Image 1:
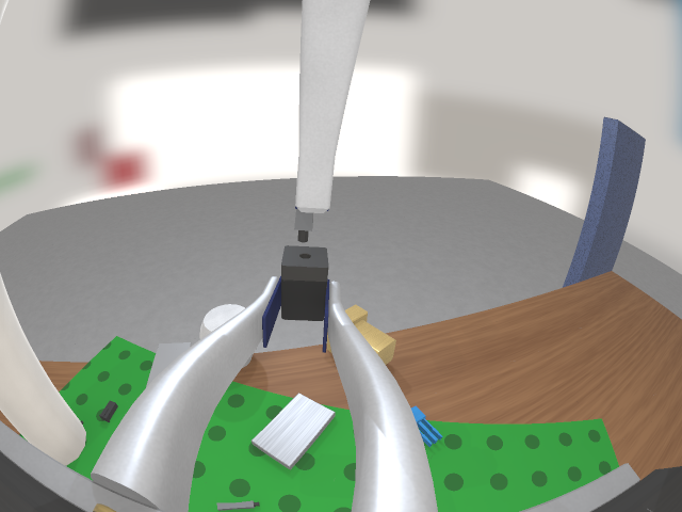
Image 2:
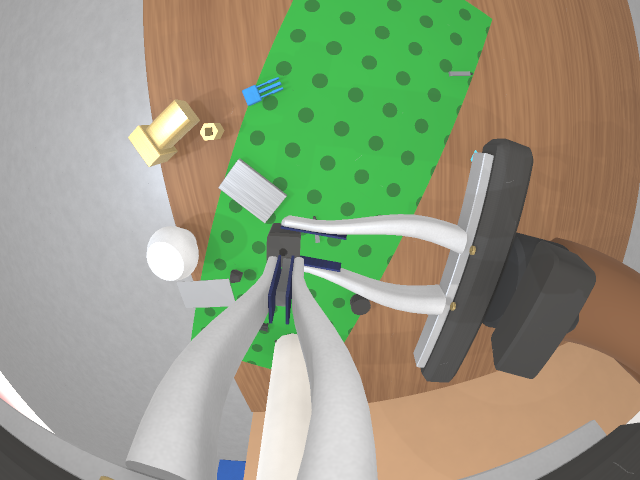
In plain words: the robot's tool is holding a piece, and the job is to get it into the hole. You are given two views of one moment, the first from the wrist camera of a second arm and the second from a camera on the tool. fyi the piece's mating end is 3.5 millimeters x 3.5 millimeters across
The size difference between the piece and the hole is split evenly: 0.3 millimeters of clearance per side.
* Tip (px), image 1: [302, 240]
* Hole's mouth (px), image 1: [305, 255]
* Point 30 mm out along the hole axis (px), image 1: [310, 175]
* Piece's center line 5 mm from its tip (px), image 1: [303, 227]
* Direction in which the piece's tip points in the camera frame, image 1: [-0.11, 0.90, 0.43]
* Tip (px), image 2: [288, 260]
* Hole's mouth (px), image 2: [283, 252]
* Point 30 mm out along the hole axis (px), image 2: [277, 279]
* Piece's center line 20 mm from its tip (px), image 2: [285, 279]
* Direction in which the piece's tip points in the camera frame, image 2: [-0.04, -0.31, 0.95]
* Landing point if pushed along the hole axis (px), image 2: [289, 254]
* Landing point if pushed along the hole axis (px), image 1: [302, 259]
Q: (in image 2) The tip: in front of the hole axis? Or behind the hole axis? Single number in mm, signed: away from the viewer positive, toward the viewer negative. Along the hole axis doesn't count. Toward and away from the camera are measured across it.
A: 0.8
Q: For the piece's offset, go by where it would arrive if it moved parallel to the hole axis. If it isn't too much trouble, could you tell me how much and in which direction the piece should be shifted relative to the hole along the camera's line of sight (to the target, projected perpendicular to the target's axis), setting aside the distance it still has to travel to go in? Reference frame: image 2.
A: 0.8 mm toward the camera
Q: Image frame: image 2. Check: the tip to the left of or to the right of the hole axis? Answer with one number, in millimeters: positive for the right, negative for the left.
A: 3.1
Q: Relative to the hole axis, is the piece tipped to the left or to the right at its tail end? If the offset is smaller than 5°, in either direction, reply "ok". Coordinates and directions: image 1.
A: ok
